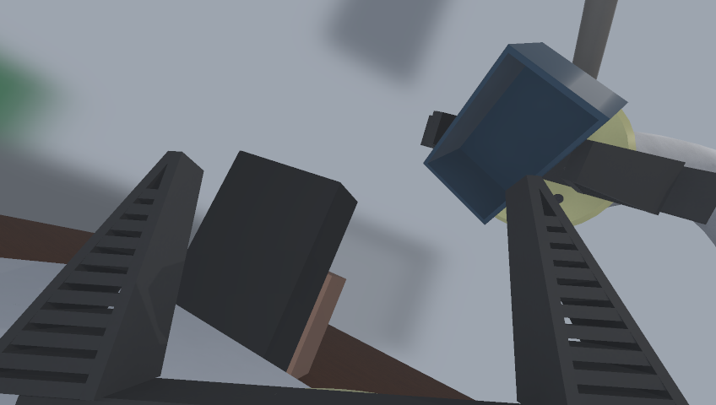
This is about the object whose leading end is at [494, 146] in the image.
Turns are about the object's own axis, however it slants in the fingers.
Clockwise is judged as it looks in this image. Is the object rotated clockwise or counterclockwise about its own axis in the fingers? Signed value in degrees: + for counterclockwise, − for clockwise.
-28.8
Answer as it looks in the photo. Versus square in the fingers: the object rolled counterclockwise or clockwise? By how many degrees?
Clockwise, 28.8°
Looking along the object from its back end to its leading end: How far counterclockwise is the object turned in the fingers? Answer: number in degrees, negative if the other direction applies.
28.8
